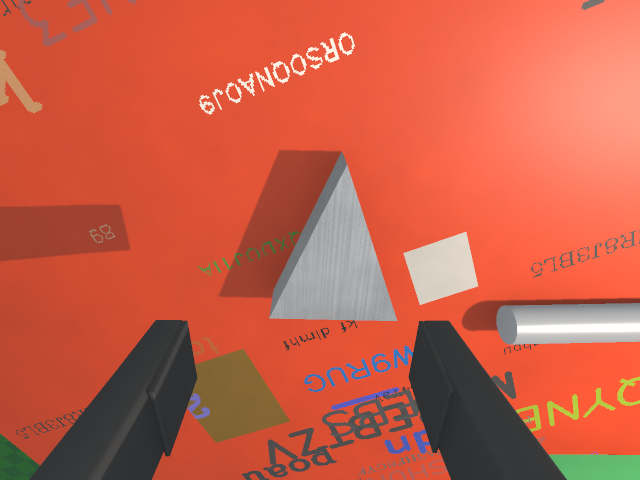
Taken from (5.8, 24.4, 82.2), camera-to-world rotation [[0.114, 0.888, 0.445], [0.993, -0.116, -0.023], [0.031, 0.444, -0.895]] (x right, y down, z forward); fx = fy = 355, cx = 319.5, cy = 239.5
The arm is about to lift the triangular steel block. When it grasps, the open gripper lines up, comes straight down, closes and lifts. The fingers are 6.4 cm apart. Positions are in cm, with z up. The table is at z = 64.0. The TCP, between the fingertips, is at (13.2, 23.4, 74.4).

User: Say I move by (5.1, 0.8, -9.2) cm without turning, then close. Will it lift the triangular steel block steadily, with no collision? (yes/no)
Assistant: no

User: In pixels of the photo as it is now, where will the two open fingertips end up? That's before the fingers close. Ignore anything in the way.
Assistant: (276, 299) and (385, 299)

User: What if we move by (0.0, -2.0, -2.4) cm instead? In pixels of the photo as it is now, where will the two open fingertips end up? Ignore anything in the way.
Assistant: (156, 306) and (339, 307)

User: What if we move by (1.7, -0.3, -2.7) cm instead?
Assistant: (218, 332) and (386, 332)
